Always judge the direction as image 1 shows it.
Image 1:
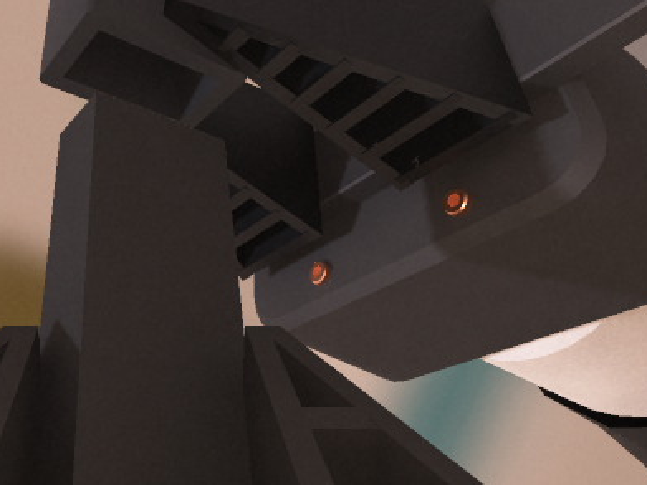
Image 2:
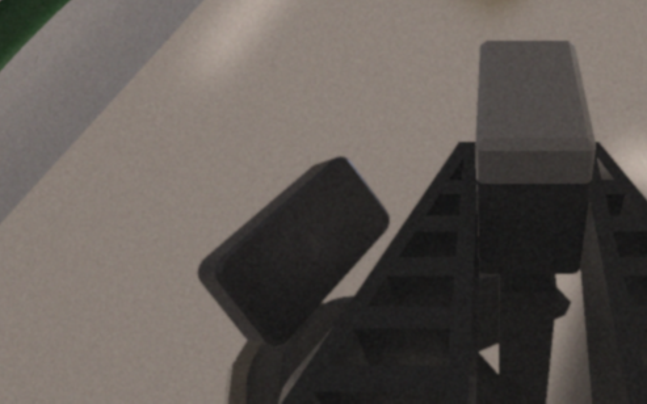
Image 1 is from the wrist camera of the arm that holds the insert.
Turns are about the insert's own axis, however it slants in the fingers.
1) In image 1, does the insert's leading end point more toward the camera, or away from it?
Away

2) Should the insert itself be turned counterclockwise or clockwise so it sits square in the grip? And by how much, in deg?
Counterclockwise, 31 deg
